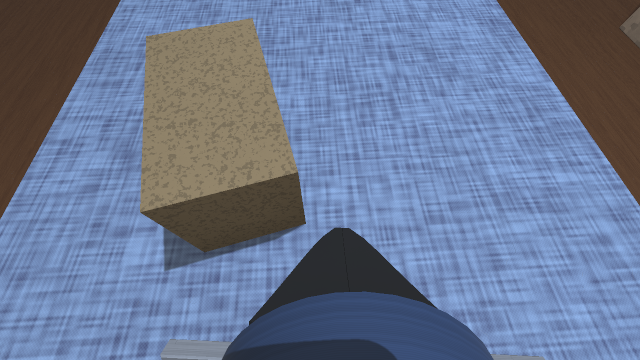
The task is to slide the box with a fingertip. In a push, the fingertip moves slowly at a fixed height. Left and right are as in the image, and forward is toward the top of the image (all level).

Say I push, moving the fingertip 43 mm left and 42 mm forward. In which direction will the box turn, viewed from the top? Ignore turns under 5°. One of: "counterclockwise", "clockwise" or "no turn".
no turn

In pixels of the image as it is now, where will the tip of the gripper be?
(275, 176)

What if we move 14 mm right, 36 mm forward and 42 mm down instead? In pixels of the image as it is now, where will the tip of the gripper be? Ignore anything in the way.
(353, 208)

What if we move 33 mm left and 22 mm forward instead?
(288, 203)

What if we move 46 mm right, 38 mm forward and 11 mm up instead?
(414, 174)
